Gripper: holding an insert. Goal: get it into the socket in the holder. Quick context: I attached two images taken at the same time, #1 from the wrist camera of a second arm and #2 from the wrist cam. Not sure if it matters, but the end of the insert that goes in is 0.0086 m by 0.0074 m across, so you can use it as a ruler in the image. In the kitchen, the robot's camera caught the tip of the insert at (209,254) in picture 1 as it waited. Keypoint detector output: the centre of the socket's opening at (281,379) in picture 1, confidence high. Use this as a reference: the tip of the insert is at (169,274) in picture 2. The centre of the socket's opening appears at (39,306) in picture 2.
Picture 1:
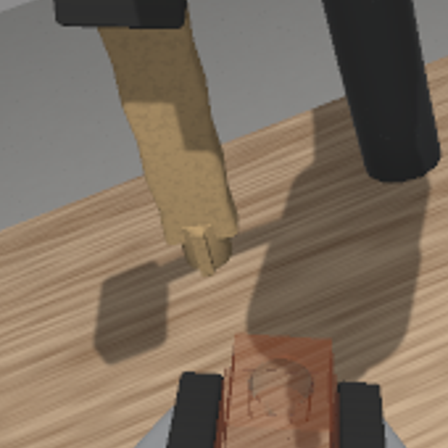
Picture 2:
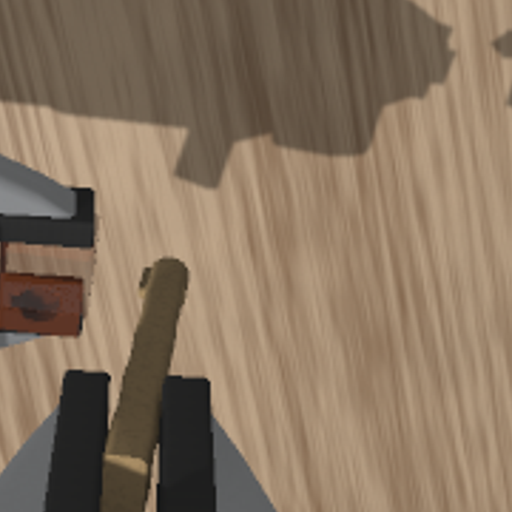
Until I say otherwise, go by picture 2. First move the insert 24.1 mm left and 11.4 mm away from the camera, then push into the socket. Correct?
Not yet. Tilt the insert's back end 7° right and 11° away from the camera, pivoting on its leading end. Turn it 5° clockwise, as seen from its back end. Then make that move, and push it straight in.
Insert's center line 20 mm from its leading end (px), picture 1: (182,155)
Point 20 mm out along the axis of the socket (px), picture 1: (289,264)
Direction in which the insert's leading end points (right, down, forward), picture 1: [0.13, 0.74, 0.66]
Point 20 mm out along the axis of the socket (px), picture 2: (25,378)
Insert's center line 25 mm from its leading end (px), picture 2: (155,340)
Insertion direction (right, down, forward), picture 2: [0.03, -0.50, 0.87]
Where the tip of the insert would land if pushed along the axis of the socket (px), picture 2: (169,271)
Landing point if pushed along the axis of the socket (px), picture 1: (209,258)
